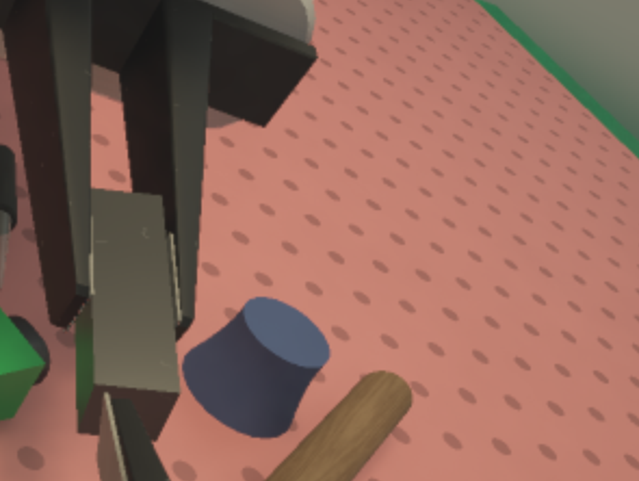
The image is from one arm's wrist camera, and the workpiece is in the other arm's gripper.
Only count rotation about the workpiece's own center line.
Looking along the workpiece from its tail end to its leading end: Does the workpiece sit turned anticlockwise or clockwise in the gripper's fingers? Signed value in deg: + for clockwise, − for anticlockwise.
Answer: +14.1
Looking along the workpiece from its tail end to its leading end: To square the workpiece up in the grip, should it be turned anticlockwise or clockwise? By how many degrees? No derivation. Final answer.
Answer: anticlockwise, 14.1°
